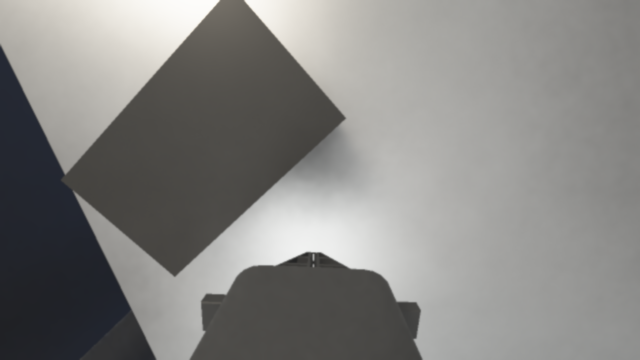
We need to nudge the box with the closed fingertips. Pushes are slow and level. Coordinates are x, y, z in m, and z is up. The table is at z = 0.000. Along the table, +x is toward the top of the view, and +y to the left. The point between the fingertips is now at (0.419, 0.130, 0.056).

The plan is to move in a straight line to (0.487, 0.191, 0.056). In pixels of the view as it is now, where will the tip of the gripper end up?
(212, 152)

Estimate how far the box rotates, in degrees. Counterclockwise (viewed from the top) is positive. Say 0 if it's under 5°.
0

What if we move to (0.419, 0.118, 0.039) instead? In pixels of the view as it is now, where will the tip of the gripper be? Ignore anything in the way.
(330, 242)

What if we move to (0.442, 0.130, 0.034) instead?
(314, 210)

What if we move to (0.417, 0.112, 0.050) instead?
(339, 252)

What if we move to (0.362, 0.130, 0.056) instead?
(314, 327)
